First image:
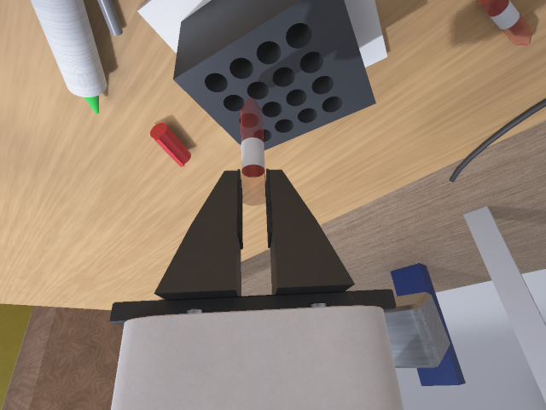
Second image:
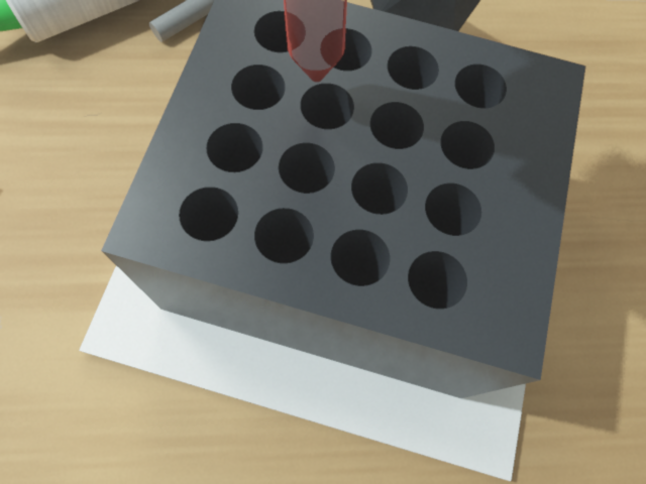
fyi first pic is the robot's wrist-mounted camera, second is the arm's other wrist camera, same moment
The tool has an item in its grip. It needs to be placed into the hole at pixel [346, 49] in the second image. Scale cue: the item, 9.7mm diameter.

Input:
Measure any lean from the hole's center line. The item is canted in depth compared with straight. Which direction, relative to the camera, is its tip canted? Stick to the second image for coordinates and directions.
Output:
Away from the camera

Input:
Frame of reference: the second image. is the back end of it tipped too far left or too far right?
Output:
left

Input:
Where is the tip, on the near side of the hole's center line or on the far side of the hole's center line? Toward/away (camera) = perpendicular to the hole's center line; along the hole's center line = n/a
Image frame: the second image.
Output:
near side

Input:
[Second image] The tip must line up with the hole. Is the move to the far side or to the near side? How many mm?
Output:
far side, 11 mm
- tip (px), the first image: [251, 98]
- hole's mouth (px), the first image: [241, 68]
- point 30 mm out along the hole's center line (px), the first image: [243, 117]
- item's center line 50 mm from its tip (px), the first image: [253, 191]
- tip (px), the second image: [316, 76]
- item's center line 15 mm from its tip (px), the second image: [315, 20]
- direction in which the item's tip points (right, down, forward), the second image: [0.00, 0.31, 0.95]
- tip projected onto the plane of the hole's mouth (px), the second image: [315, 94]
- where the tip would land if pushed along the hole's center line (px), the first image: [250, 90]

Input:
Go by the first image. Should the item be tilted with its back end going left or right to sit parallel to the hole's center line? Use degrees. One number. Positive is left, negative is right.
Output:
-1.0
